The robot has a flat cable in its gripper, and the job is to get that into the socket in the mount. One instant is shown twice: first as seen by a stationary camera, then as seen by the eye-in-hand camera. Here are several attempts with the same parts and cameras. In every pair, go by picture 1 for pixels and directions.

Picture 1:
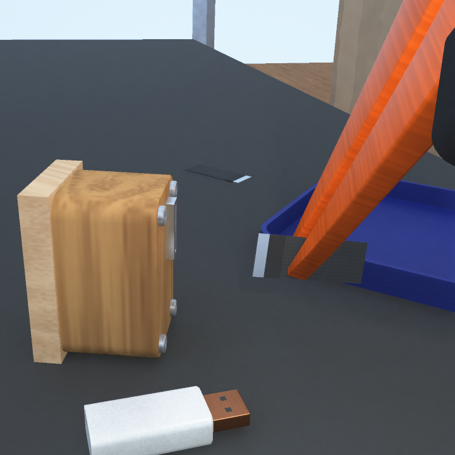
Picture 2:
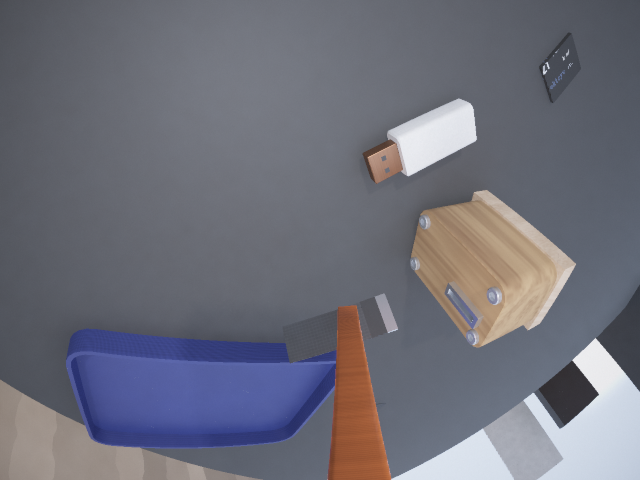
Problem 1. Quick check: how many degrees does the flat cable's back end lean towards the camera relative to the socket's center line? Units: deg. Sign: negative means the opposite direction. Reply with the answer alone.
-19
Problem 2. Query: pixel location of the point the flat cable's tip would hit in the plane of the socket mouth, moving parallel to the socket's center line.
(175, 249)
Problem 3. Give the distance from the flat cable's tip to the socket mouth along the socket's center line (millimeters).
27.7 mm

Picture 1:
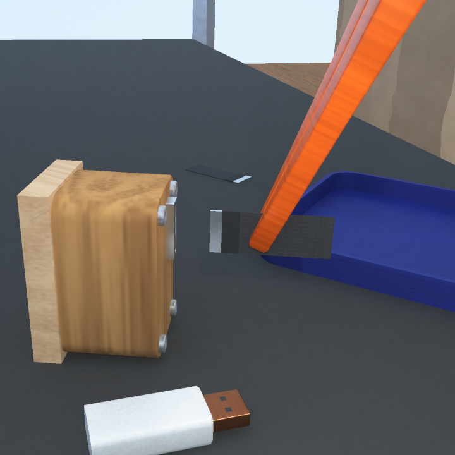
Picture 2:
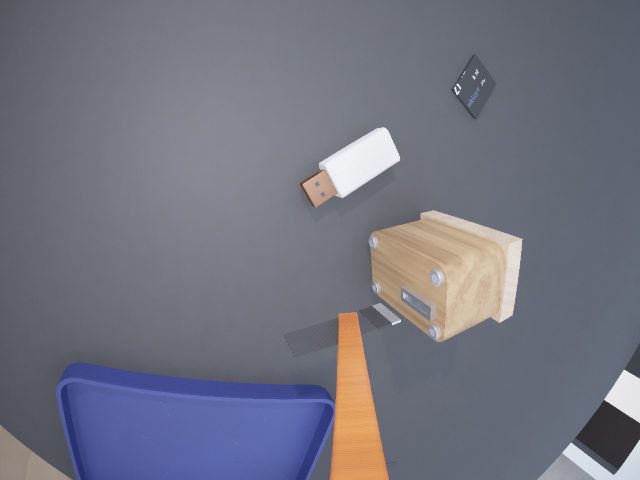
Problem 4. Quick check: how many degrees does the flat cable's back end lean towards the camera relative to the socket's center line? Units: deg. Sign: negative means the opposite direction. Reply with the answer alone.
0
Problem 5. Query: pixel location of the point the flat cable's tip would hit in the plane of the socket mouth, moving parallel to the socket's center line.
(175, 229)
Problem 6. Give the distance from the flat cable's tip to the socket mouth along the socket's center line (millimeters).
11.9 mm
